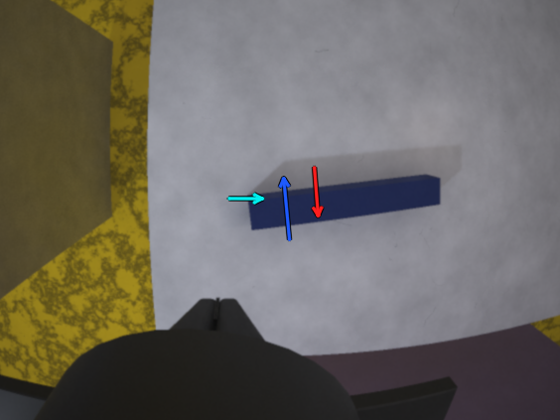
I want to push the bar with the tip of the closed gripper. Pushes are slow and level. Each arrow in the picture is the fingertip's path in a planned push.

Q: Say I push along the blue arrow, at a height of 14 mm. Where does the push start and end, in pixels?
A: From (289, 239) to (283, 178)

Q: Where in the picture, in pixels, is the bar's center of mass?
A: (348, 199)

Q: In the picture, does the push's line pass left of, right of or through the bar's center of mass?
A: Left of it

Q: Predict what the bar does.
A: It slides, and turns clockwise by about 25° (seen from above).
